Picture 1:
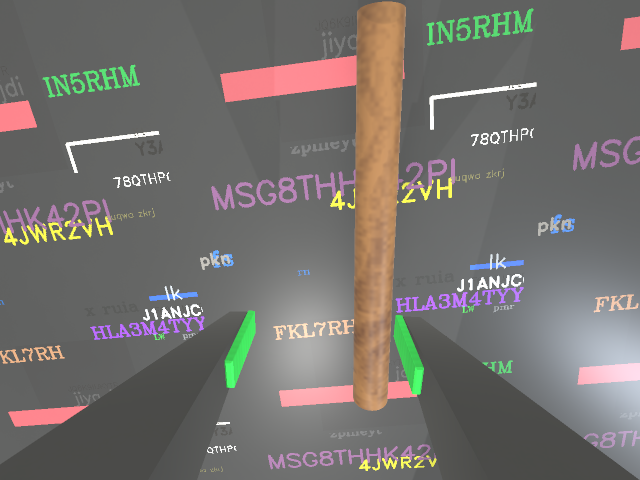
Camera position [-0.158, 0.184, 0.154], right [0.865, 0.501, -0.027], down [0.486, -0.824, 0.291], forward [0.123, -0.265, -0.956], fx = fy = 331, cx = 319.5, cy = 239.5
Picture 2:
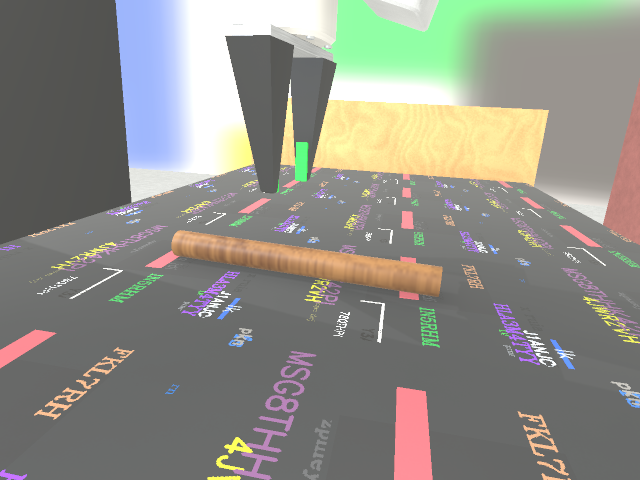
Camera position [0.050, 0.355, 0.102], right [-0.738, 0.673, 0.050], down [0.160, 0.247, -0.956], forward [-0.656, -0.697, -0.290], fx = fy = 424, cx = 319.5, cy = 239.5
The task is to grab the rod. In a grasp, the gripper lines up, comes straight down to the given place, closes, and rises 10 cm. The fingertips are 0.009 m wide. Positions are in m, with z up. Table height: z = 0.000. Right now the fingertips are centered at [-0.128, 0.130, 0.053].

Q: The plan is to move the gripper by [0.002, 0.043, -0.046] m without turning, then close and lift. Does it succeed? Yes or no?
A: Yes

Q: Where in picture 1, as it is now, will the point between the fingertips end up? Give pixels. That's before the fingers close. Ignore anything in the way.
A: [377, 197]

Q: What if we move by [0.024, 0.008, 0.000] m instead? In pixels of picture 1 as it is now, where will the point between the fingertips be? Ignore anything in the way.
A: [395, 336]

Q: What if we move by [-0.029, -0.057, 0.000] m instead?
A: [182, 401]
